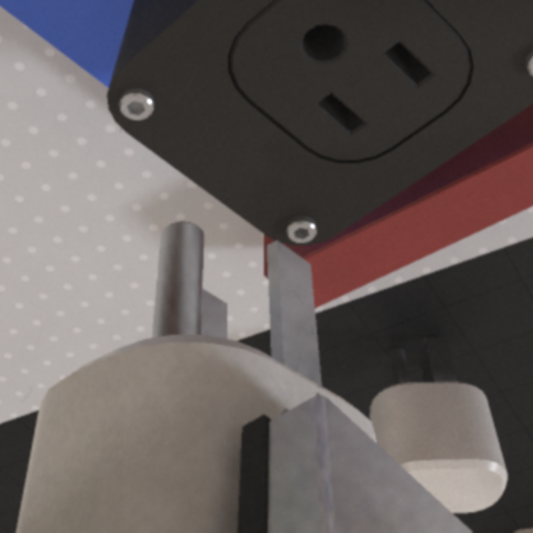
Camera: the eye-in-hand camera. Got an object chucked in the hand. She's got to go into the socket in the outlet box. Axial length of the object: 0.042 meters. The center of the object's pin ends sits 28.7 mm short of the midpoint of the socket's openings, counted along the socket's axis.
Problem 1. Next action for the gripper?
Tilt the object's back end 9 degrees toward the camera, pivoting on its tip. Twist it 5 degrees counterclockwise, as seen from its back end. Shift the object 18 mm right and 5 mm toward the camera. Then guide it straight in.
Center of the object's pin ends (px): [217, 254]
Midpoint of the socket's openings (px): [351, 69]
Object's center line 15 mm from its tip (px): [215, 385]
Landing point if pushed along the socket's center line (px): [226, 104]
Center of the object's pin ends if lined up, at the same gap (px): [378, 214]
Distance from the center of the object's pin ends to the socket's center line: 19 mm
